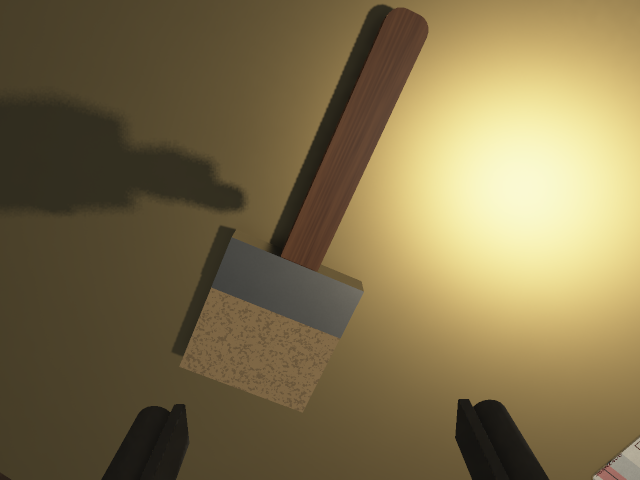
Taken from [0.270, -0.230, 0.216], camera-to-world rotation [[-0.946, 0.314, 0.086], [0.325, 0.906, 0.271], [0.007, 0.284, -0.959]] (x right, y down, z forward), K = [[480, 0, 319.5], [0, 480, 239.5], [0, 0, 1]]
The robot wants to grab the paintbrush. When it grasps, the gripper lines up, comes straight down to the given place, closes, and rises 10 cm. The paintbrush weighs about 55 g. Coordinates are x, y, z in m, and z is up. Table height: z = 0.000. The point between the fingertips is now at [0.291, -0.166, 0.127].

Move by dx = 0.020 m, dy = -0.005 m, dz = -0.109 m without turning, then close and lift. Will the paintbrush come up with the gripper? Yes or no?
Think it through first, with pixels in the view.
Open fingertips: [205, 263] and [339, 261]
Their height above the table: 0.019 m
Way in: clear.
Between the pads: nothing. They close 0.006 m short of it.
Answer: No
